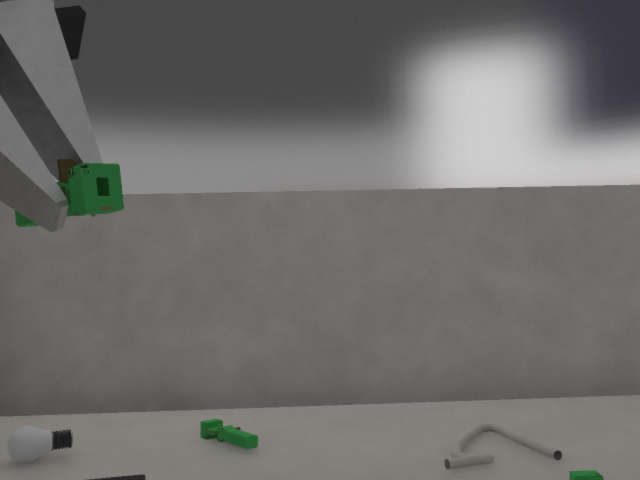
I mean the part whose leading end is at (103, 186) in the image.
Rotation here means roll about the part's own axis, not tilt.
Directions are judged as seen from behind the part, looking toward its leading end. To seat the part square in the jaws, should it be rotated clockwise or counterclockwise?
Clockwise
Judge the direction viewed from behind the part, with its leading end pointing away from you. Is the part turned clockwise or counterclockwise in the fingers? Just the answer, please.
Counterclockwise
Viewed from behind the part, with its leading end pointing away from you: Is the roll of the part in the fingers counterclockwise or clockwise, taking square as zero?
Counterclockwise
